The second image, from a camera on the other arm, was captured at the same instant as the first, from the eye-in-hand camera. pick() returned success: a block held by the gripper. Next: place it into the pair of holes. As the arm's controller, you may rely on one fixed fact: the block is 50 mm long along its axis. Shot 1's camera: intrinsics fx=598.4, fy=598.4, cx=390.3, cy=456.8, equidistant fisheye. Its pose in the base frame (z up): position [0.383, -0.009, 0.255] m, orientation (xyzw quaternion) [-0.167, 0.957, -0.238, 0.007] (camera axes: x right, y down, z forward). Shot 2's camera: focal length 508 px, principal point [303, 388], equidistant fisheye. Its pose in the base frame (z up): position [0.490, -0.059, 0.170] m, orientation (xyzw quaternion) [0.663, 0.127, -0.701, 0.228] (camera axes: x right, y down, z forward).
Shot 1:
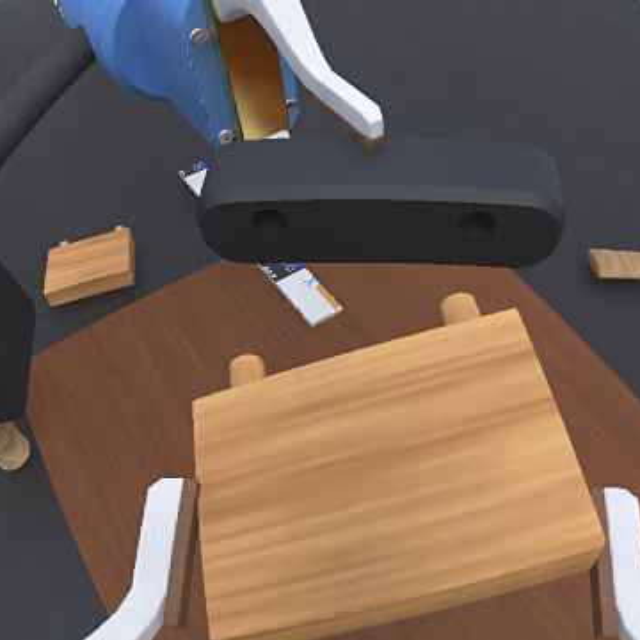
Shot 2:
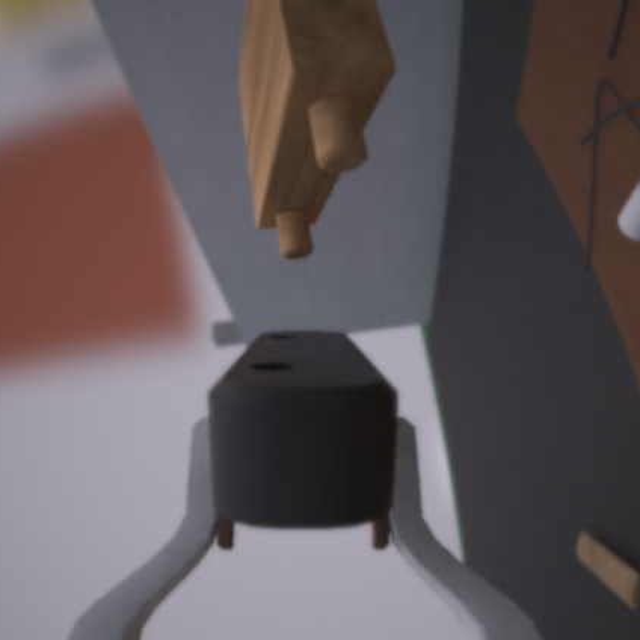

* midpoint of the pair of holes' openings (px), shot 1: [373, 221]
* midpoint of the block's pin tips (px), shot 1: [349, 332]
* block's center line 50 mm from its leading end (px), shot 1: [409, 606]
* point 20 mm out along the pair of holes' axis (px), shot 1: [368, 307]
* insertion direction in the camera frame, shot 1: [0.02, -0.94, 0.33]
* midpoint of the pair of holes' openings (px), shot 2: [282, 348]
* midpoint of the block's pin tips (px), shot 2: [315, 219]
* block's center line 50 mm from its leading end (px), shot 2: [278, 1]
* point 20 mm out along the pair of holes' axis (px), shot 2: [282, 231]
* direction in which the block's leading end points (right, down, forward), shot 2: [0.14, 0.99, -0.03]
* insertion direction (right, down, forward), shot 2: [0.00, 0.98, 0.20]
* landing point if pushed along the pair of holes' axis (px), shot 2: [315, 351]
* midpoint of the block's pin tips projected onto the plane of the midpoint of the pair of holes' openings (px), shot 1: [356, 239]

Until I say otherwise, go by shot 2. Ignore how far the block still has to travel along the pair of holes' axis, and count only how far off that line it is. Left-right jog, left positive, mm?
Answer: 6 mm

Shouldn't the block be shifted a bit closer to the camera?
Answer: No

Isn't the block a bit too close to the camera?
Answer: Yes

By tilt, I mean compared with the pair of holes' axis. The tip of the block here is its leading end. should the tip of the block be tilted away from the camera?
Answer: yes

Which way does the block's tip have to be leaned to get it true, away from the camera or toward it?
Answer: Away

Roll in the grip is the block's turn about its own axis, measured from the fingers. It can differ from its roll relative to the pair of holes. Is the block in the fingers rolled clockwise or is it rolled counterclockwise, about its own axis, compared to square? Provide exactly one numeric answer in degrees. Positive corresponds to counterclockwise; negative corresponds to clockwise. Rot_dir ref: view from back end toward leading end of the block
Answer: 11

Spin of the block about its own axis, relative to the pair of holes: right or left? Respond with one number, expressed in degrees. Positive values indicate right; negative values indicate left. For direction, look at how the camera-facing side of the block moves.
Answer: 10

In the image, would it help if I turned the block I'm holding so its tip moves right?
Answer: No
